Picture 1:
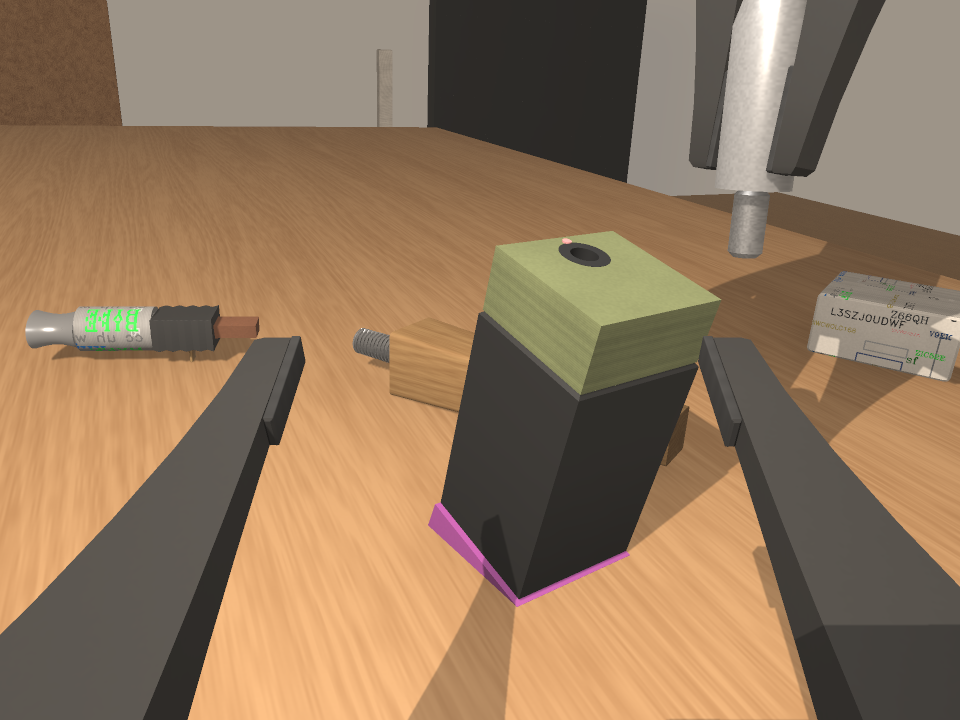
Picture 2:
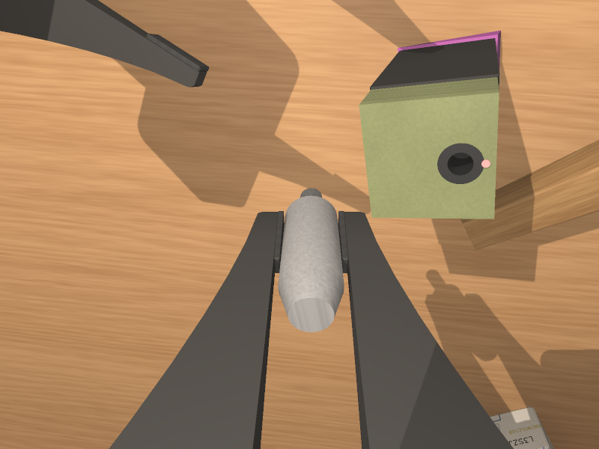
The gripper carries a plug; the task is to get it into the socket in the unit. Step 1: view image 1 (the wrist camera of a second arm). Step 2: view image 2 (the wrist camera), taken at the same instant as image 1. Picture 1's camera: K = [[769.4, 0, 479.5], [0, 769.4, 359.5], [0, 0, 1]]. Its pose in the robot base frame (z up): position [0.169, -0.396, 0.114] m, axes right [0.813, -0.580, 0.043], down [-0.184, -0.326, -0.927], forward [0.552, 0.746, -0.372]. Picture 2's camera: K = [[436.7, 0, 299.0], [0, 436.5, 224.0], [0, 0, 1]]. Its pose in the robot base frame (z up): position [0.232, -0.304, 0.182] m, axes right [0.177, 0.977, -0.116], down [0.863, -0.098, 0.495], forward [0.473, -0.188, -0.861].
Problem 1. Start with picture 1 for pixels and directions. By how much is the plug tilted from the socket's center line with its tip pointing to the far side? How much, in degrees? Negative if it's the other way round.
-13
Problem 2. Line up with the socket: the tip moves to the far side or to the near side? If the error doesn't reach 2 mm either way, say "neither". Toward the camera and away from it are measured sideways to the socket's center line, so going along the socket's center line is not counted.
far side
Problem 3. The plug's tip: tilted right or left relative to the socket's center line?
right
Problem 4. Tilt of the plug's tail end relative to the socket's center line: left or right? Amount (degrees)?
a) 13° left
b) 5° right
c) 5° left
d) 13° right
a
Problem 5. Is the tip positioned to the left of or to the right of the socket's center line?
right
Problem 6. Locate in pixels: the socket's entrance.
(584, 254)
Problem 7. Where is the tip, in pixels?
(744, 256)
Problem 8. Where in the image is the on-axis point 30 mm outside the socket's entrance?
(624, 108)
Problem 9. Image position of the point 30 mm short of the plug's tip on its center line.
(768, 64)
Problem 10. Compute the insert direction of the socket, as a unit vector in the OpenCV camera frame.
[-0.17, 0.83, 0.53]
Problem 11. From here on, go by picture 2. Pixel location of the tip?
(311, 196)
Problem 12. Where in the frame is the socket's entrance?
(460, 164)
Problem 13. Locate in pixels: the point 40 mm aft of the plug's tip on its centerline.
(311, 305)
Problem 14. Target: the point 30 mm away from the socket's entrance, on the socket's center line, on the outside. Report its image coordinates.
(453, 224)
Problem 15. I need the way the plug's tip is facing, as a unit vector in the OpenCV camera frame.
[0.02, -0.52, 0.85]
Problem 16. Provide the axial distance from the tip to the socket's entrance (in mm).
16.4 mm
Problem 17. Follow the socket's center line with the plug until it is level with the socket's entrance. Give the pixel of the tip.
(329, 169)
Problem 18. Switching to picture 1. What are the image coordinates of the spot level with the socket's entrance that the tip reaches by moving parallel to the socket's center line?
(711, 339)
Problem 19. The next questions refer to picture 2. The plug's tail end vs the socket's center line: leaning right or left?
right
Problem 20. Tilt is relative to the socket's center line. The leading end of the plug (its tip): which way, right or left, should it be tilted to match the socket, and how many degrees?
Right, 18°
